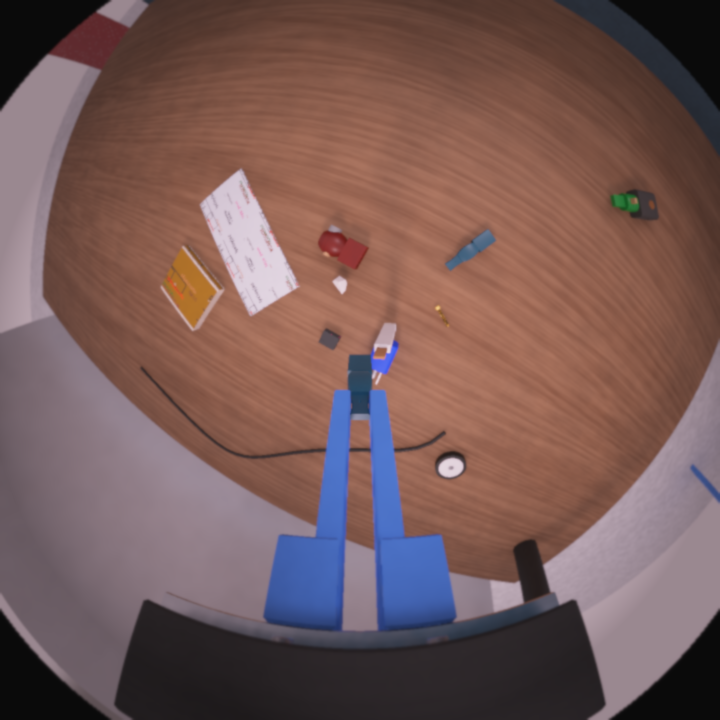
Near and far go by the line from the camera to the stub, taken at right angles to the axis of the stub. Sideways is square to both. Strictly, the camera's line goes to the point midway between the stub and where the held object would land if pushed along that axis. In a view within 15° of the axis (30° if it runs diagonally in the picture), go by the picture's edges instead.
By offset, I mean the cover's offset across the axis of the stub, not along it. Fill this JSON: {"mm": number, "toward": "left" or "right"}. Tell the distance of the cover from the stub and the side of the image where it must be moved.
{"mm": 12, "toward": "right"}

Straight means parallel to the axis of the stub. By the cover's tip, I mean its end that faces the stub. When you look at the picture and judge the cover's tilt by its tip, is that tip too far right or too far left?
The tip is too far left.

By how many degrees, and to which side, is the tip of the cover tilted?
12° to the left

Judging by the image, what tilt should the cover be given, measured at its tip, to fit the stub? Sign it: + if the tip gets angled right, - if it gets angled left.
12°

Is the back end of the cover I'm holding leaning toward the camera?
No.
